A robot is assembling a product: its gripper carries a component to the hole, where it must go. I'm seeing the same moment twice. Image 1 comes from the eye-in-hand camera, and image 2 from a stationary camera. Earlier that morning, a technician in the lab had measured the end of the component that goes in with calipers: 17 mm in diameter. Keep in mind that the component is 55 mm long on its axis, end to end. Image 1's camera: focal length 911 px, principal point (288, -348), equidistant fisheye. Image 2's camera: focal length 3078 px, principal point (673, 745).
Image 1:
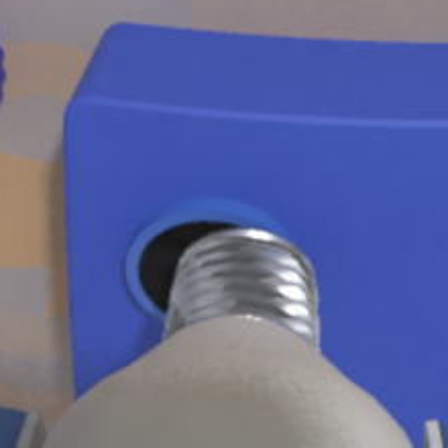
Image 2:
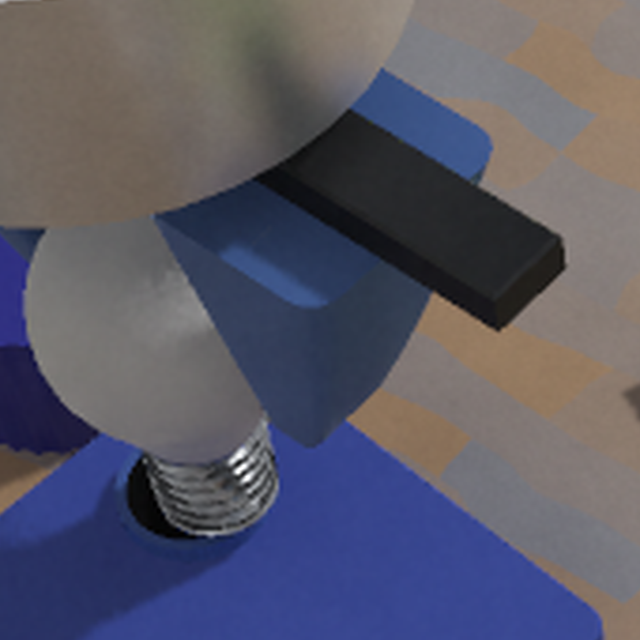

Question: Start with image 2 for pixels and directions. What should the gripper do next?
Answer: Move the component 3 mm to the left and 3 mm away from the viewer. Then guide it straight in.
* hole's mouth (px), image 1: (212, 277)
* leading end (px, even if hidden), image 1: (245, 277)
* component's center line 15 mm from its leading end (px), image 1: (240, 359)
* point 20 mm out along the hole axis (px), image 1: (198, 388)
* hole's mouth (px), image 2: (193, 484)
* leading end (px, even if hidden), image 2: (218, 490)
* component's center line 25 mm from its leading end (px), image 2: (185, 372)
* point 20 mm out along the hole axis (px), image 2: (165, 392)
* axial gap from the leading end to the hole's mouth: 1 mm
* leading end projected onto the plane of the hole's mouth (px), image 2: (220, 494)
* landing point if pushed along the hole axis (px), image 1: (246, 272)
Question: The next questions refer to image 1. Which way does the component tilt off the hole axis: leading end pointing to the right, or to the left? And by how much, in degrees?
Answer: 0 degrees
